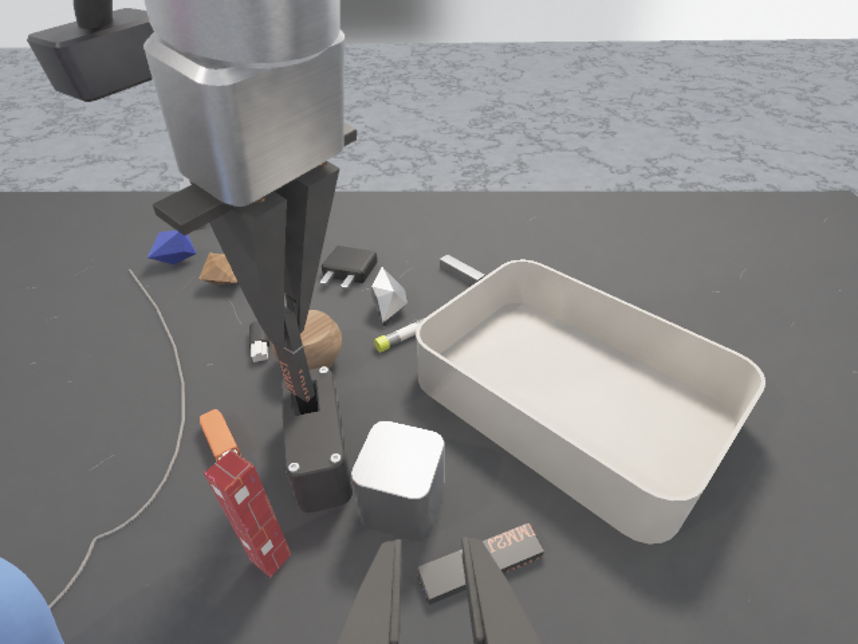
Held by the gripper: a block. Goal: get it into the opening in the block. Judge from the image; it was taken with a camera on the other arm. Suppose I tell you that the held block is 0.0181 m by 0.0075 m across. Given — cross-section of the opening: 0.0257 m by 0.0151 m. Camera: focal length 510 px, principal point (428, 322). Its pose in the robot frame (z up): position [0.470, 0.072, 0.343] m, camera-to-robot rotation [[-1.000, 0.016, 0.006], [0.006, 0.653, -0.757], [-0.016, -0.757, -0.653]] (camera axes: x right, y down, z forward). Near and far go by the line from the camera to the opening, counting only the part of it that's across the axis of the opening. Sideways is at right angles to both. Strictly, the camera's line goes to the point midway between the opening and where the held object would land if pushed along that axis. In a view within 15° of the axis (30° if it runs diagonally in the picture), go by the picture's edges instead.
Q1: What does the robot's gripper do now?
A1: Roll the block 40° clockwise, as seen from its upper end. Then guide it straight in.
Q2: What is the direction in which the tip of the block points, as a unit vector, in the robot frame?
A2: [-0.01, 0.01, -1.00]
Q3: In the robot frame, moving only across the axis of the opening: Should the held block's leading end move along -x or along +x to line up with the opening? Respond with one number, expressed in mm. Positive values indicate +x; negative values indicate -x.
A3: -1.9
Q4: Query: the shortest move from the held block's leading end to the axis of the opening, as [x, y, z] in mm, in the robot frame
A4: [-1.9, 1.2, 0.0]
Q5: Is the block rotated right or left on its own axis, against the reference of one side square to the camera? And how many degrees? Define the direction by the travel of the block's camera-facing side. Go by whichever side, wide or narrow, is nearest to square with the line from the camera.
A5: Right, 32°
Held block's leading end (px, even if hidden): (301, 393)
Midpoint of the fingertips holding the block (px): (288, 338)
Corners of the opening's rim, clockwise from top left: (292, 385), (314, 381), (318, 410), (294, 415)
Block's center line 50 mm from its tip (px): (285, 336)
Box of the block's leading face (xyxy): [289, 385, 313, 401]
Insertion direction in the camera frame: [0.02, 0.76, 0.65]
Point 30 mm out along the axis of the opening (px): (296, 365)
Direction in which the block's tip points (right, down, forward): [0.02, 0.76, 0.65]
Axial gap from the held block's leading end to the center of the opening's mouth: 3.0 mm
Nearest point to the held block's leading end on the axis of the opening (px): (304, 394)
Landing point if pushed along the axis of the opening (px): (302, 396)
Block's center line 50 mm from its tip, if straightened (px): (286, 336)
